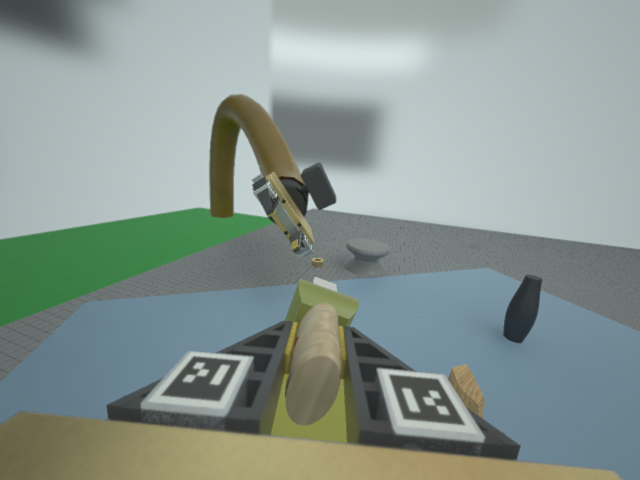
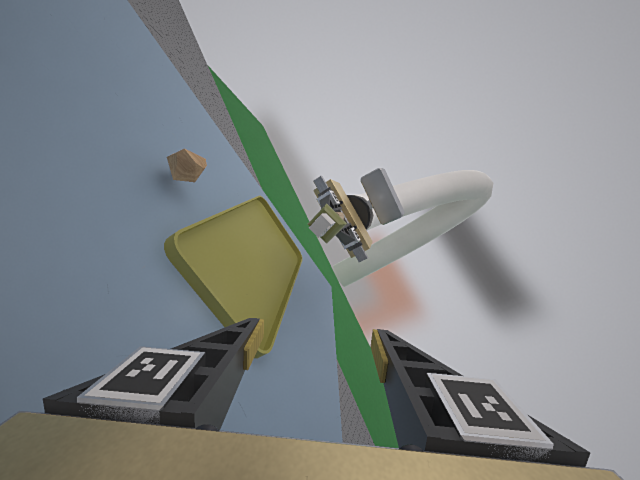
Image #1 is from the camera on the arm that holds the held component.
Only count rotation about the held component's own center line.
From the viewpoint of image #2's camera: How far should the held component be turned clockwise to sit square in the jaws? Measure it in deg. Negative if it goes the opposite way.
+16

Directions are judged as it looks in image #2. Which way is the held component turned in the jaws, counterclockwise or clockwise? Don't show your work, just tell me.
Counterclockwise

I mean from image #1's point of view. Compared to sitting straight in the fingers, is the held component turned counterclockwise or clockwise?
Clockwise
